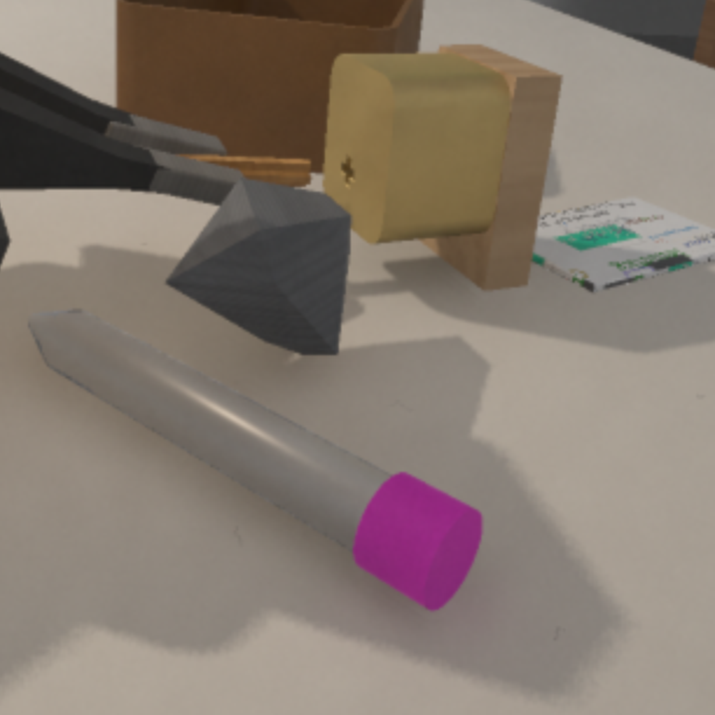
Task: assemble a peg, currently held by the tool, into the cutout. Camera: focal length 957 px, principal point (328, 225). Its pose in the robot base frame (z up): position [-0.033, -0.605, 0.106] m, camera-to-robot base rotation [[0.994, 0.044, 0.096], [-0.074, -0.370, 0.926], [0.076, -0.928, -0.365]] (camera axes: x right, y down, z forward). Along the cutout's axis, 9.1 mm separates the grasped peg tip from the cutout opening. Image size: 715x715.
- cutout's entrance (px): (347, 171)
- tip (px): (307, 173)
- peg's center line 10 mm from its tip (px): (271, 172)
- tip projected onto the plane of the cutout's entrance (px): (338, 171)

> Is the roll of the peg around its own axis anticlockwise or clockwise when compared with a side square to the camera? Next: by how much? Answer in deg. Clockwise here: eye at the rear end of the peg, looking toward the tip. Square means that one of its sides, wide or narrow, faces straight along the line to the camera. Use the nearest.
Can't tell exactly from this view: probably between 54.0° clockwise and 14.0° clockwise. I'd look again from closer, or from another side.

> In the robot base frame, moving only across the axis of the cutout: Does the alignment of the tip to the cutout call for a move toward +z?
yes

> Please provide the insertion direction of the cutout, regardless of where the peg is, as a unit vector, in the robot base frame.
[0.94, 0.33, 0.00]

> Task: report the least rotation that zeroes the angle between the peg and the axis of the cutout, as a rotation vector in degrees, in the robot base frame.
[1, -4, 5]

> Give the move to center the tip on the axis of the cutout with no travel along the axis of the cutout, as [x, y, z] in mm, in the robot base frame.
[1.7, -4.9, 1.8]

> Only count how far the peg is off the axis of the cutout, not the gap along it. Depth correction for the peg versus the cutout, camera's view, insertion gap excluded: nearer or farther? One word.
nearer

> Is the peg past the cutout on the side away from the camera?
Yes

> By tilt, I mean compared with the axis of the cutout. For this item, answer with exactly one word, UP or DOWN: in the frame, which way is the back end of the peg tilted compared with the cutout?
UP

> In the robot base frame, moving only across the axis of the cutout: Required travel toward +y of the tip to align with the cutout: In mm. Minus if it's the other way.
-5

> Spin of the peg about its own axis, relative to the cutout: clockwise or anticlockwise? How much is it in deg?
Unclear from this view: probably between 44.0° clockwise and 4.0° clockwise. A closer look or another angle would help.
